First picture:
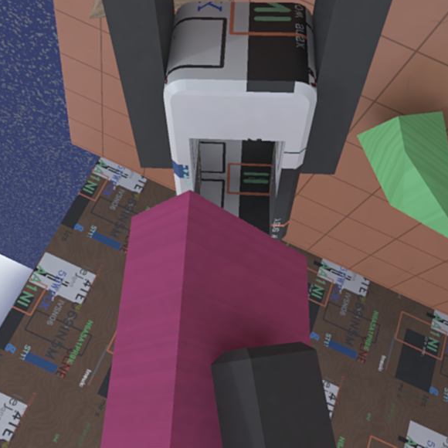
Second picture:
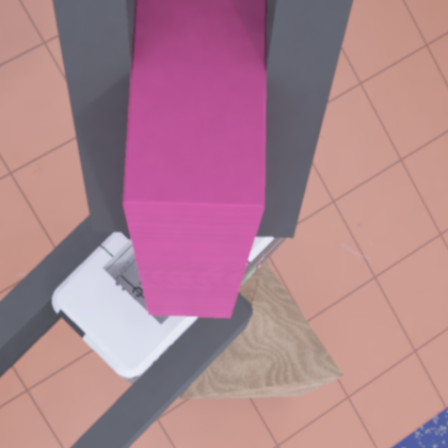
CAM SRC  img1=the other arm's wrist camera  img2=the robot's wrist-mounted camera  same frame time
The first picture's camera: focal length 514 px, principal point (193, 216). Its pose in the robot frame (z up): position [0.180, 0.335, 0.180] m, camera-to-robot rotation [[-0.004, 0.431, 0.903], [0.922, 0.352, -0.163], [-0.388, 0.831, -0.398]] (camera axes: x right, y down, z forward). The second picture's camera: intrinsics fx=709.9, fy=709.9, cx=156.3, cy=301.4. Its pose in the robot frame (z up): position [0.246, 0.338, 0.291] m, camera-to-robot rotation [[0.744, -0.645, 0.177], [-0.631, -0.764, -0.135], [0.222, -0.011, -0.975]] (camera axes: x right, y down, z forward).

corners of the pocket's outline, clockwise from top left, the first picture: (188, 138), (285, 141), (269, 237), (196, 233)
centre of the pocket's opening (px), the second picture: (191, 235)
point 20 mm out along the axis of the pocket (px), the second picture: (191, 209)
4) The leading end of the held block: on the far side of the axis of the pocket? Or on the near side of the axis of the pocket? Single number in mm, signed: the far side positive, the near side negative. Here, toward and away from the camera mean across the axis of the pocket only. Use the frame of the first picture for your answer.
-1.9
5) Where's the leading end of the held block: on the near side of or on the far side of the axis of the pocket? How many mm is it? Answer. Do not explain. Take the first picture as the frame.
1.9 mm to the near side
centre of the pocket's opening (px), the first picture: (234, 194)
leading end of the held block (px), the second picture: (192, 231)
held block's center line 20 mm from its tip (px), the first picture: (220, 319)
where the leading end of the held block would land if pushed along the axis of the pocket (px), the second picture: (192, 246)
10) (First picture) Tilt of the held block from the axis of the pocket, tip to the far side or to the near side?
near side
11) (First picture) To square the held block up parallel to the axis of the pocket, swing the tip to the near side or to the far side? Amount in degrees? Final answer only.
2° to the far side
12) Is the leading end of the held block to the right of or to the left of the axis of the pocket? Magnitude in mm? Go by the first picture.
2.1 mm left
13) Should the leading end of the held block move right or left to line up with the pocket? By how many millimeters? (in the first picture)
2.1 mm right
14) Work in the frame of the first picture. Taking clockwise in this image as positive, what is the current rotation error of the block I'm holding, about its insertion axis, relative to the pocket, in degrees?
-42°
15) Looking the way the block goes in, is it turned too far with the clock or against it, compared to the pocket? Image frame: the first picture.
Against it
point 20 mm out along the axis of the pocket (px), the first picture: (231, 267)
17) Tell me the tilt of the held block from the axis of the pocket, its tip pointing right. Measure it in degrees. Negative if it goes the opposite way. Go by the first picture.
-1
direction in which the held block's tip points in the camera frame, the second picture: [0.04, 0.23, 0.97]
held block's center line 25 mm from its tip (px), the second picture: (193, 189)
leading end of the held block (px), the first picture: (223, 236)
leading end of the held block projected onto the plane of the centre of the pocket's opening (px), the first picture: (226, 189)
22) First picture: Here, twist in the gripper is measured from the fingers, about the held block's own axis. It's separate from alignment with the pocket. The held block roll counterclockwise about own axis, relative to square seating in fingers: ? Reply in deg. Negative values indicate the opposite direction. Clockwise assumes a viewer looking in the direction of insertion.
0
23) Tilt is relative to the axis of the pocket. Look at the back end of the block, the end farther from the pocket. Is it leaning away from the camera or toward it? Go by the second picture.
Away
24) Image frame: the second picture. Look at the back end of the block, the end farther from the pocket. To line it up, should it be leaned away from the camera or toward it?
Toward it
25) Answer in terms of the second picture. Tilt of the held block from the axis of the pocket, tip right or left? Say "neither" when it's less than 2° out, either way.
neither
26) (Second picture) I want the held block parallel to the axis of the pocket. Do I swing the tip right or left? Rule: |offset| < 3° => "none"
none
